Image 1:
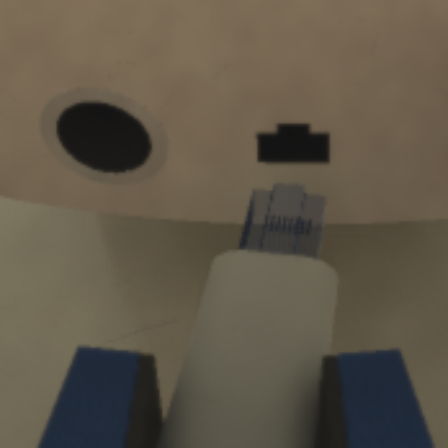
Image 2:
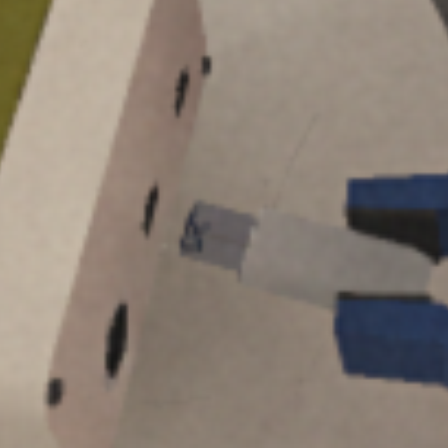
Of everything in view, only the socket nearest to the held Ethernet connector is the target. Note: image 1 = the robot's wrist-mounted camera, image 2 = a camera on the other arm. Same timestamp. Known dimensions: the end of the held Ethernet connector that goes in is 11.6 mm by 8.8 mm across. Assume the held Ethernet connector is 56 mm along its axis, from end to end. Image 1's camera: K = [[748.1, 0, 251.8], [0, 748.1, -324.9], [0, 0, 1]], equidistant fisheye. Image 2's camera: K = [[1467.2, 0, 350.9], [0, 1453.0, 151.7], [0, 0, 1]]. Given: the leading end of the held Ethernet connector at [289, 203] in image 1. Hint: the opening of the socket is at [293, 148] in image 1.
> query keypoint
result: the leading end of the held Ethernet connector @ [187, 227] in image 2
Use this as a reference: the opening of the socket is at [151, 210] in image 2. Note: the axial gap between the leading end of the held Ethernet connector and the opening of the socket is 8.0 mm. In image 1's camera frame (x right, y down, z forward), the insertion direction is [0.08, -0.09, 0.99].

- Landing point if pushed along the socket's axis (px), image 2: [154, 223]
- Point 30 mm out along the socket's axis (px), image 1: [285, 281]
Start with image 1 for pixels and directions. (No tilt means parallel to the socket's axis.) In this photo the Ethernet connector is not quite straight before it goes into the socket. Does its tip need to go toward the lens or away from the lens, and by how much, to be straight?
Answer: Away from the lens, 6°
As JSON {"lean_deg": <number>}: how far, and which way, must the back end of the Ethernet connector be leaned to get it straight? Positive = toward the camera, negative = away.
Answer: {"lean_deg": 6}
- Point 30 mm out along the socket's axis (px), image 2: [281, 227]
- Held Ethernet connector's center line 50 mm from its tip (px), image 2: [398, 286]
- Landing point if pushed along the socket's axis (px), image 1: [291, 172]
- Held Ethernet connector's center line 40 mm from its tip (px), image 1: [244, 416]
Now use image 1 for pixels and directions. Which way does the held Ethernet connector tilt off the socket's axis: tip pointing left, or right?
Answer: Right
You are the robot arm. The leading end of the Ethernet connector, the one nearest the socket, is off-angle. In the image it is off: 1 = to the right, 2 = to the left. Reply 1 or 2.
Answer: 1
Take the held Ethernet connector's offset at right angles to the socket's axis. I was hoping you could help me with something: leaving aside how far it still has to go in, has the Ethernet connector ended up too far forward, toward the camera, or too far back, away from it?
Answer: back
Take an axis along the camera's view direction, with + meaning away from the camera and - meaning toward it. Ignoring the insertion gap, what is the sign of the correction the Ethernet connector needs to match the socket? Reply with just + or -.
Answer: -
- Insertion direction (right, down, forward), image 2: [-0.99, -0.13, 0.10]
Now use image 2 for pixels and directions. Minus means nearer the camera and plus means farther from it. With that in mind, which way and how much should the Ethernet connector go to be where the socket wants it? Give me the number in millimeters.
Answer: -5 mm
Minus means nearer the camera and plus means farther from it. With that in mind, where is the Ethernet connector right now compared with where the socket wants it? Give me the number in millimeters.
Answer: +5 mm
